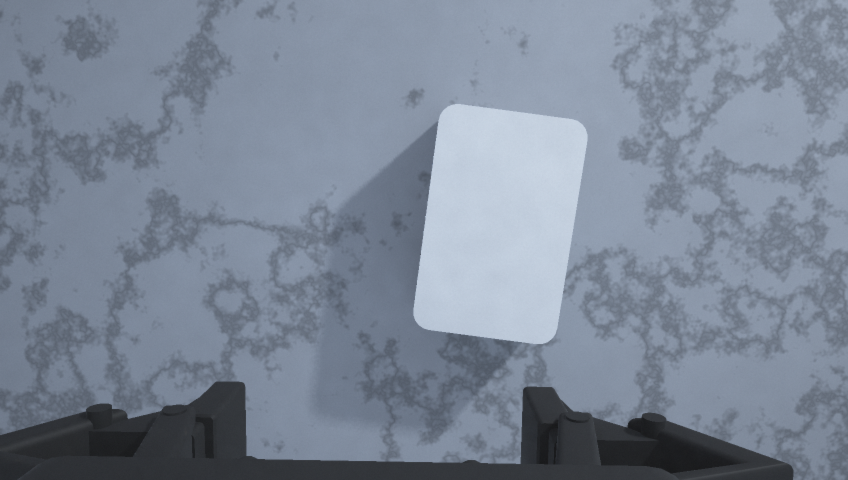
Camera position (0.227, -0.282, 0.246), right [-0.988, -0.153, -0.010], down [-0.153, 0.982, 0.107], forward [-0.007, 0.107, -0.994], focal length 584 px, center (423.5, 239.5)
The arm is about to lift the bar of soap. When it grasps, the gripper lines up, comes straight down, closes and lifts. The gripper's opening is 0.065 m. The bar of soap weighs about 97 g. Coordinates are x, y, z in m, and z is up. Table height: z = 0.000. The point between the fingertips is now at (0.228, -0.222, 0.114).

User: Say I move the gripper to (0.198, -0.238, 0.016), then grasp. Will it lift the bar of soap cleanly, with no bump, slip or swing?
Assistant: Yes

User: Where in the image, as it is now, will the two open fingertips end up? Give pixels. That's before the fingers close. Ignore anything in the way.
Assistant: (402, 296) and (565, 298)

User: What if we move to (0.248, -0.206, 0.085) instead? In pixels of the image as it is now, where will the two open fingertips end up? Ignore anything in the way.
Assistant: (202, 425) and (427, 429)

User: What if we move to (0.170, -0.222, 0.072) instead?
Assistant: (475, 397) and (686, 401)

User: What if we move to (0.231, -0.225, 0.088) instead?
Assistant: (266, 373) and (499, 377)

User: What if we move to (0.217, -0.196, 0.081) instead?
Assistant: (305, 468) and (525, 472)

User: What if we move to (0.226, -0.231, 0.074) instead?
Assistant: (299, 343) and (514, 347)

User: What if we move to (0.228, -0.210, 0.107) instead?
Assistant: (251, 461) and (511, 465)
